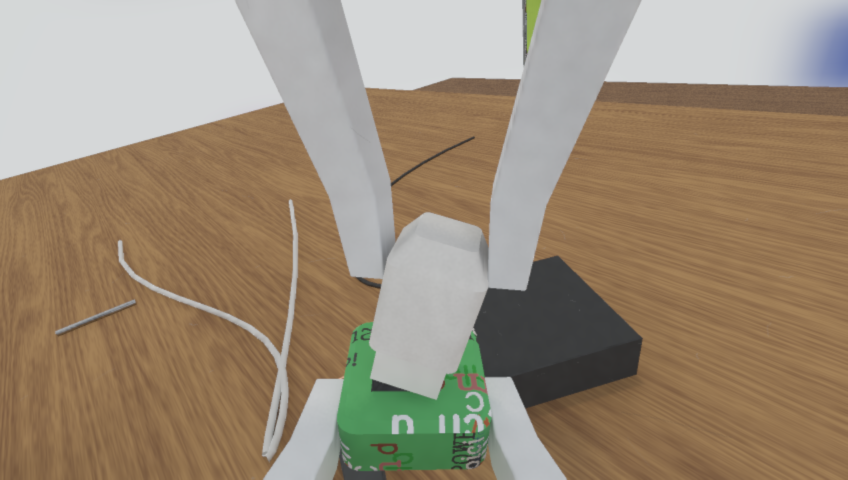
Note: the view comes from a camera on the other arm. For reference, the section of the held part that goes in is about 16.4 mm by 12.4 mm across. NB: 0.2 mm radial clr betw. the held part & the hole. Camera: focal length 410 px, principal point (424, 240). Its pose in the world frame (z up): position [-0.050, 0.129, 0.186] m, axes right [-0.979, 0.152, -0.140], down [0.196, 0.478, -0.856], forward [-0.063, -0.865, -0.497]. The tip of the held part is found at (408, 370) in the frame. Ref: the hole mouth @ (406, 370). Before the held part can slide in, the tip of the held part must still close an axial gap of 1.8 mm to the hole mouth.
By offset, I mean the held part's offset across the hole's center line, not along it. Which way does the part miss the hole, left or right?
right
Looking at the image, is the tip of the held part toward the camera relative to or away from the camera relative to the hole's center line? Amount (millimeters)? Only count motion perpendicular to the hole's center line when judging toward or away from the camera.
Toward, 1.7 mm
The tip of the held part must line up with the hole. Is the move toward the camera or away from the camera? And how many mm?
Away, 1.7 mm
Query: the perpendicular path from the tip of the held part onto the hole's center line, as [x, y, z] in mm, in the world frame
[0.4, -1.7, 0.1]
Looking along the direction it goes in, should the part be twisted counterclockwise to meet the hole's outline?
Yes.
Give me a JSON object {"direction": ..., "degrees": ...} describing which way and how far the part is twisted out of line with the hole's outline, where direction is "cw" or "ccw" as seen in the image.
{"direction": "cw", "degrees": 13}
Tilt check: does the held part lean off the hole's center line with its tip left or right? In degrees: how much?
Left, 12°
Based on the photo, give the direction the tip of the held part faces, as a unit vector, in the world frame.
[0.35, -0.05, -0.93]
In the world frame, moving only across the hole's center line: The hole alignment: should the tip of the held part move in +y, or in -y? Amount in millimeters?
-y, 1.7 mm
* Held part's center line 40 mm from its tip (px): (449, 232)
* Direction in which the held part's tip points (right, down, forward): [-0.22, 0.85, 0.49]
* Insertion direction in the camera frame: [-0.01, 0.86, 0.51]
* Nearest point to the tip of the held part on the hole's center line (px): (406, 365)
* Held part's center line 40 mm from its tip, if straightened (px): (407, 229)
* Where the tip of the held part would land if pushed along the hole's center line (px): (408, 375)
